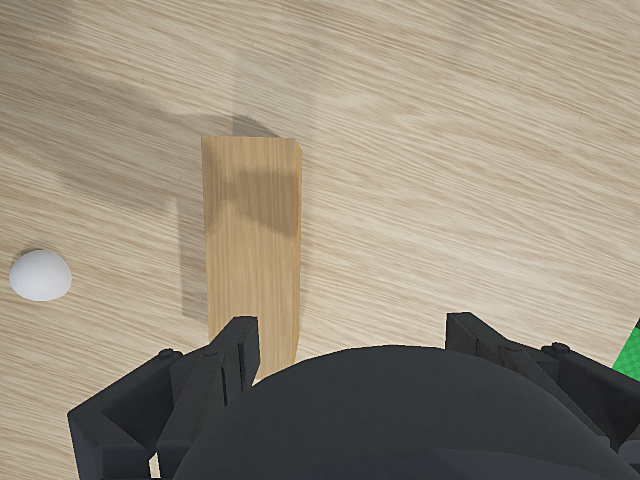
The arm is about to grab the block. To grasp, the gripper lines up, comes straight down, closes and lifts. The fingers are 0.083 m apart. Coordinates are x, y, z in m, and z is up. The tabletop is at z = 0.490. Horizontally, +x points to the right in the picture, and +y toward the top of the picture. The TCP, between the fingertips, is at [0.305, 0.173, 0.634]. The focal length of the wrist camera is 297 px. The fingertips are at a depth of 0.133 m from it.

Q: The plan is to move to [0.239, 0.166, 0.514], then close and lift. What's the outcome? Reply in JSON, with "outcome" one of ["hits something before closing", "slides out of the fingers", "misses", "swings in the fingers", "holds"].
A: {"outcome": "holds"}

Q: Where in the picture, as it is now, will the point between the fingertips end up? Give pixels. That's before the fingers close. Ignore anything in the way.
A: [261, 274]

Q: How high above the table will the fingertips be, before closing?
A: 0.024 m
